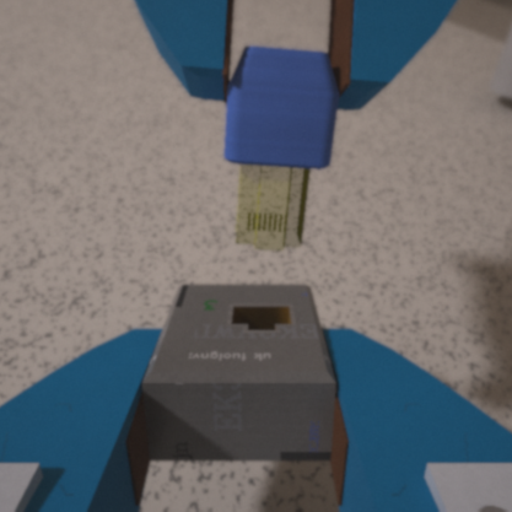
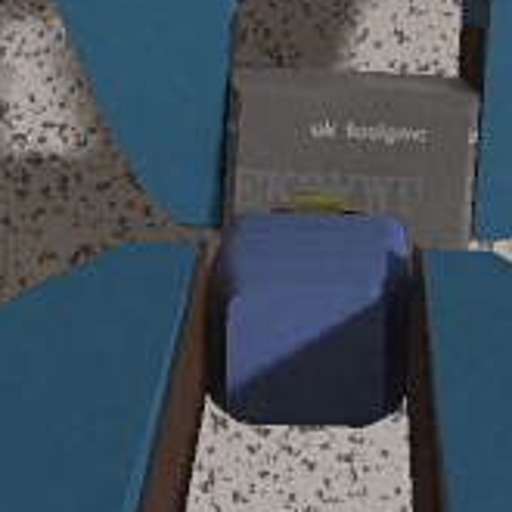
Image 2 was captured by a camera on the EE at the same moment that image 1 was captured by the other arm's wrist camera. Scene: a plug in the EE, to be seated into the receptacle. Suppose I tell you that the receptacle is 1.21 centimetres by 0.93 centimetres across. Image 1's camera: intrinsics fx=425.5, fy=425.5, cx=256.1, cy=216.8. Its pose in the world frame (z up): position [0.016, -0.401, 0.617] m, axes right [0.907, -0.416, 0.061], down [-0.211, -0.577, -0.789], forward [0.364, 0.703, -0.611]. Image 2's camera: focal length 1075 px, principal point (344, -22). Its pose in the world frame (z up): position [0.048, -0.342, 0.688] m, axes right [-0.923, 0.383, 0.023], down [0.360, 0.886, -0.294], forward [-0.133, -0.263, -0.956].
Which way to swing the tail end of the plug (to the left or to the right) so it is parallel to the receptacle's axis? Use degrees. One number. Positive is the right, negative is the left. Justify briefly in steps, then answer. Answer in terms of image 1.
Tip at (267, 239)
30 mm back along its center line: (282, 67)
If it were straight, that would be at (268, 66)
The difference has a component of 13.8 px to the right
At about 6.17 px/mm, that's 13.8 / 6.17 = 2.2 mm
Its tail end leans asin(2.2 / 30) = 4° that way, so its tip points to the left
=> -4

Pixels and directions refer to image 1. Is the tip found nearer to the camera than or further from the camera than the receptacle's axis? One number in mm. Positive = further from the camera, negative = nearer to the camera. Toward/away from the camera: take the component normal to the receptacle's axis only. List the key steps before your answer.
Image 1: tip at (267, 239), receptacle at (261, 315)
Image 2: tip at (318, 242), receptacle at (317, 237)
Let g be the gap along the axis, d the offset away from image 1's camera, and s the offset to the right in image 1
s ≈ 1.1 mm
In image 1 it looks 13.5 mm out along the axis: 0.86 g + 0.51 d = 13.5
In image 2 it looks 0.6 mm out along the axis: 0.29 g + 0.93 d - 0.21 s = 0.6
Solving: g = 18.6 mm, d = -4.9 mm
=> -4.9

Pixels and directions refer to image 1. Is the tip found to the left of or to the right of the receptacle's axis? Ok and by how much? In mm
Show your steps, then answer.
Tip at (267, 239), receptacle at (261, 315)
Gap along the axis ≈ 18.6 mm
Pushed straight in, it lands at (266, 328)
Its miss has a component of 5.5 px to the right
Scale that way ≈ 4.93 px/mm
Offset = 5.5 / 4.93 = 1.1 mm
=> 1.1 mm right
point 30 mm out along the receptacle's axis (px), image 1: (261, 173)
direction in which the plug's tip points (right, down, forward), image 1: [-0.07, 0.95, 0.31]
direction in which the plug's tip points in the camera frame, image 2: [0.01, -0.05, 1.00]
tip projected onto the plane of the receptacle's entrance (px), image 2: (312, 199)

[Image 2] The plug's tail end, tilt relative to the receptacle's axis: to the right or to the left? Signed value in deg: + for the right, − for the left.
-4
